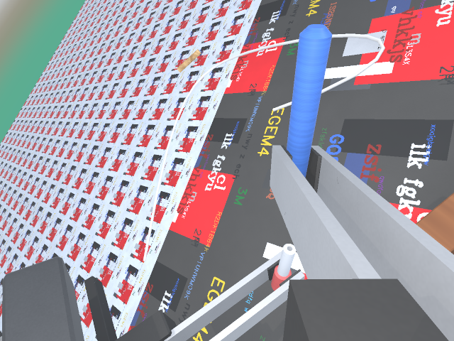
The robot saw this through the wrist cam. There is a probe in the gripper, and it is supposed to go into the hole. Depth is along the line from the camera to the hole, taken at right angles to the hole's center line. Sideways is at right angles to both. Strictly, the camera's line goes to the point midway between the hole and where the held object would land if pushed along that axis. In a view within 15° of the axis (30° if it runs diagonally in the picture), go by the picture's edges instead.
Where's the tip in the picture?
(286, 227)

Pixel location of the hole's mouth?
(289, 248)

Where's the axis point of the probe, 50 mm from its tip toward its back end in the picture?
(299, 139)

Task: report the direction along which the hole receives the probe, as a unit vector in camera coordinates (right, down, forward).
[-0.01, 0.75, 0.66]

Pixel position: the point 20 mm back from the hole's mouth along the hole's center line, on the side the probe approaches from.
(297, 223)

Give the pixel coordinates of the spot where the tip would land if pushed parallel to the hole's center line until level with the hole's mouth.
(282, 245)

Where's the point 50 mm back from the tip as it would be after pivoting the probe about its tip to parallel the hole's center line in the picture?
(309, 139)

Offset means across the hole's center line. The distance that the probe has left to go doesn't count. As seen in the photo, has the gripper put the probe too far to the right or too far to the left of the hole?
It has put it too far to the left.

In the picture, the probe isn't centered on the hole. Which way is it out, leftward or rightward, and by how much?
Leftward, 4.0 mm

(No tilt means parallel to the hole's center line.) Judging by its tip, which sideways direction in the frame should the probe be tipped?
Left

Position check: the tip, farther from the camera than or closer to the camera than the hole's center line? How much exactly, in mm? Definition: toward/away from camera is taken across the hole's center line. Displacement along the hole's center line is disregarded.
farther, 0.5 mm
